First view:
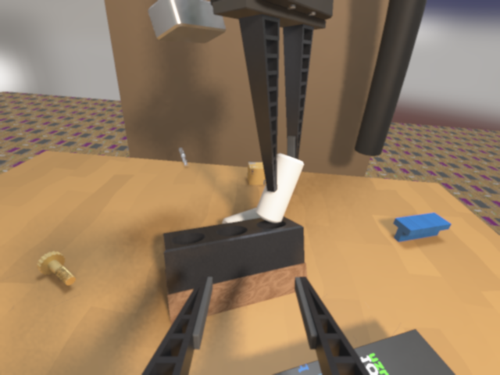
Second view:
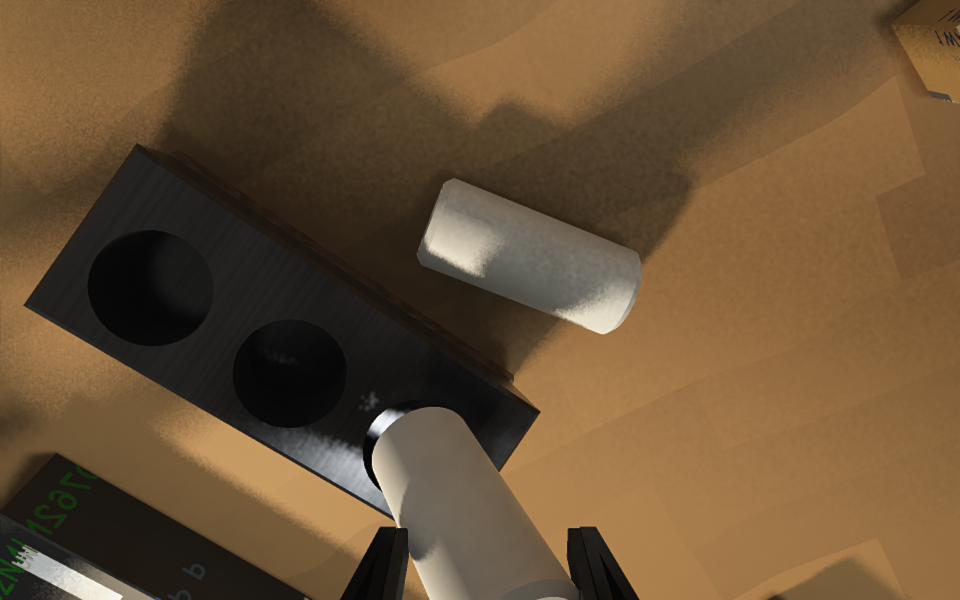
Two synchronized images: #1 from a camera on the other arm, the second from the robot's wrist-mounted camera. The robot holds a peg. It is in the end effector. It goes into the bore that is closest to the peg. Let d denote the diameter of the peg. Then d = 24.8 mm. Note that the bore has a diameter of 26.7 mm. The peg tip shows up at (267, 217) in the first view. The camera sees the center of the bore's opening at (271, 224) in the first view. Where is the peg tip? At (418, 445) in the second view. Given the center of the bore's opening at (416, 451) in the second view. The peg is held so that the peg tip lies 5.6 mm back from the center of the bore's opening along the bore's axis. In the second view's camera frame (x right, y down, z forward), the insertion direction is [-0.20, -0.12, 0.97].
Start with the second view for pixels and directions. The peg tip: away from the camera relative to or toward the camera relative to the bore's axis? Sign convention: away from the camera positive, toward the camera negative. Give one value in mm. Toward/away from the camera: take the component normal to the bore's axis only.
-3

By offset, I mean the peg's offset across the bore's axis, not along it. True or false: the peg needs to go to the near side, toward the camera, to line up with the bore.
False

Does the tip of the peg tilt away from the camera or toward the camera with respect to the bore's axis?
Toward

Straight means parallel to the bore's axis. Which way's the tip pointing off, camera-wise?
Toward the camera.

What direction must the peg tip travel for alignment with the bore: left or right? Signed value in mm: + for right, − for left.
-1

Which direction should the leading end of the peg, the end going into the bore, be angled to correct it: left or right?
right

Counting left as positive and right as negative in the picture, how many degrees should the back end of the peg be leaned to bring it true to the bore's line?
7°
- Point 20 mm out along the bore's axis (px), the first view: (270, 202)
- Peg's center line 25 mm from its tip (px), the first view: (277, 192)
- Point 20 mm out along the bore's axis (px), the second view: (425, 480)
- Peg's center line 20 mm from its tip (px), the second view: (448, 499)
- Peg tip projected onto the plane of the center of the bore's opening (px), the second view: (416, 437)
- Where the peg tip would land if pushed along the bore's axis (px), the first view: (268, 223)

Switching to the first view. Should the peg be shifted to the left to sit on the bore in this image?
No
